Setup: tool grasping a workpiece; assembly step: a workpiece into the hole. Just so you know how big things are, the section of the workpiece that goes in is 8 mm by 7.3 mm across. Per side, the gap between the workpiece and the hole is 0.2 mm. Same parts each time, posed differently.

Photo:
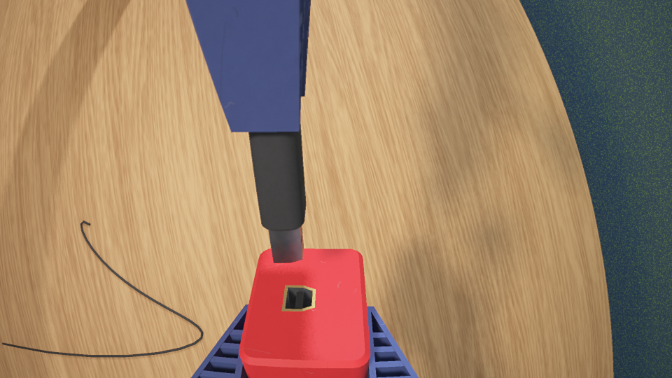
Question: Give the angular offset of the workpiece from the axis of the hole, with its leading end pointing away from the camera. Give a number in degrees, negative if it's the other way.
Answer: -4
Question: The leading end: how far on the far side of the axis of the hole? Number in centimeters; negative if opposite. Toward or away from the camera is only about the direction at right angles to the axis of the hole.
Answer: -0.08
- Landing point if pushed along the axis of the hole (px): (294, 300)
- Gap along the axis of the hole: 1.91 cm

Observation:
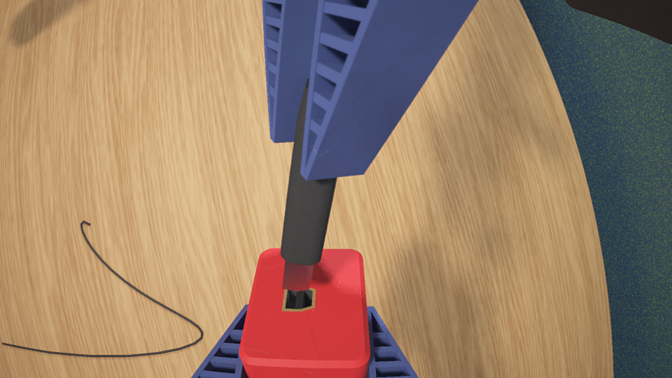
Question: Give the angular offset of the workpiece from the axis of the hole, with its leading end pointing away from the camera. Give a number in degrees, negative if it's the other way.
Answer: -2
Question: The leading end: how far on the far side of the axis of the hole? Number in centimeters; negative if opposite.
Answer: -0.19
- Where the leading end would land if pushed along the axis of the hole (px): (298, 303)
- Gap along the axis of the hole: 0.96 cm
